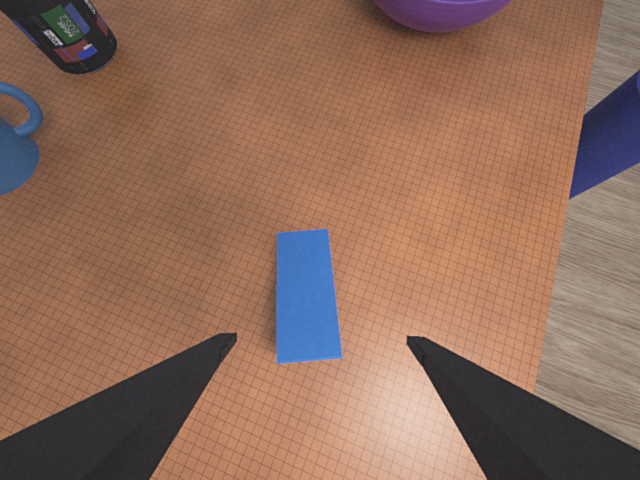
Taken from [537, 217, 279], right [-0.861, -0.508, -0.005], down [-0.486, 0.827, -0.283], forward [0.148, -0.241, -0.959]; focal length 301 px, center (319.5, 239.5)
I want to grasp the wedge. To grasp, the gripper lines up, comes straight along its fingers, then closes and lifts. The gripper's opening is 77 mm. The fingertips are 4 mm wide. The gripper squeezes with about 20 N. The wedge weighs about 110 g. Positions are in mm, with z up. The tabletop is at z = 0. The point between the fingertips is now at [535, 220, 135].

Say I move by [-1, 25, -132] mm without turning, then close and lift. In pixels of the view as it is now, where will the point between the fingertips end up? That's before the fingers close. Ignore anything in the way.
[308, 360]

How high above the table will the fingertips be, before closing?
4 mm

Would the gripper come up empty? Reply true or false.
true

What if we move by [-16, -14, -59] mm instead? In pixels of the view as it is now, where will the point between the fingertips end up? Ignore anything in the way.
[354, 328]

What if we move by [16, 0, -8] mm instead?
[294, 319]
